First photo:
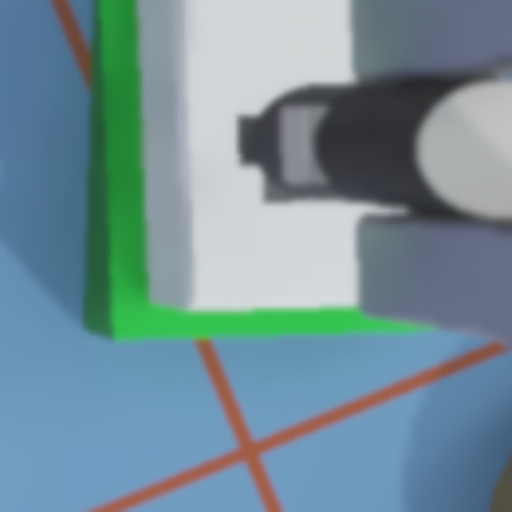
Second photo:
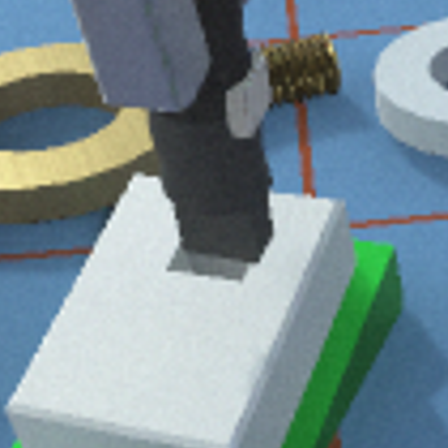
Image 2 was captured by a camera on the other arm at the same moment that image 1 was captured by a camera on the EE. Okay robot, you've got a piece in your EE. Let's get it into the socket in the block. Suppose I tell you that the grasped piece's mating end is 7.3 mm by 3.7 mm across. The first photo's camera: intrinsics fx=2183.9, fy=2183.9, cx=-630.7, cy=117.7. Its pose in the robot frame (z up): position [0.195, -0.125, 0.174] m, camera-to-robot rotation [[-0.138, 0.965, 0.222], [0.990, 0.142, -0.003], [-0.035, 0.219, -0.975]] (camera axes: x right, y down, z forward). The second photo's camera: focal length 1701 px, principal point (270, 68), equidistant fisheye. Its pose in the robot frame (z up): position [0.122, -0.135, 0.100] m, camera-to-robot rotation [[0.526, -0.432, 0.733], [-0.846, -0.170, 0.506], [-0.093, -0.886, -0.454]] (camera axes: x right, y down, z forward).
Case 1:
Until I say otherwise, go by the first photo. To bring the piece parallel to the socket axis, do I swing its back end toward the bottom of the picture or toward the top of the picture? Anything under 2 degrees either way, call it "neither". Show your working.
Tip at (287, 139)
30 mm back along its center line: (454, 146)
If it were straight, that would be at (481, 136)
The difference has a component of 10.3 px toward the bottom of the picture
At about 17.17 px/mm, that's 10.3 / 17.17 = 0.6 mm
Its back end leans asin(0.6 / 30) = 1° that way, so its tip points toward the top of the picture
Final answer: neither

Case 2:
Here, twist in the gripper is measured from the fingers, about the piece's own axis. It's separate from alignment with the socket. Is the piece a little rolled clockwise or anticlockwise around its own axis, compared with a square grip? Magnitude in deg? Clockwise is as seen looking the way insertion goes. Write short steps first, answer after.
Across its tip, its midline runs from (287, 113) to (288, 165)
Square in the fingers, that would run from (287, 113) to (288, 165)
So it's rolled about 0°
Final answer: 0 degrees

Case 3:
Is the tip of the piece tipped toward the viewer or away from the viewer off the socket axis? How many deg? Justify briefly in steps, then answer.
Tip at (287, 139)
30 mm back along its center line: (454, 146)
If it were straight, that would be at (481, 136)
The difference has a component of 27.1 px toward the viewer
At about 17.53 px/mm, that's 27.1 / 17.53 = 1.5 mm
Its back end leans asin(1.5 / 30) = 3° that way, so its tip points away from the viewer
Final answer: away, 3 degrees

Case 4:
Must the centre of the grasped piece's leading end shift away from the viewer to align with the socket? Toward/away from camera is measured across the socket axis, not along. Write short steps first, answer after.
The first photo: tip at (287, 139), socket at (314, 175)
The second photo: tip at (228, 243), socket at (211, 259)
Let g be the gap along the axis, d the offset away from the first photo's camera, and s the offset downward in the first photo
s ≈ -2.6 mm
In the first photo it looks -1.8 mm out along the axis: 0.36 g + 0.93 d + 0.02 s = -1.8
In the second photo it looks 0.9 mm out along the axis: 0.71 g + 0.41 d + 0.58 s = 0.9
Solving: g = 5.8 mm, d = -4.1 mm
Final answer: yes
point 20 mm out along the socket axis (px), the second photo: (164, 95)
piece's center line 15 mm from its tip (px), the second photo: (203, 115)
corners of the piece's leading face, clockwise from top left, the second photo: (198, 221), (274, 235), (259, 266), (182, 251)
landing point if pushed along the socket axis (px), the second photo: (241, 287)
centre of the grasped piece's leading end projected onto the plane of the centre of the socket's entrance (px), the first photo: (259, 140)
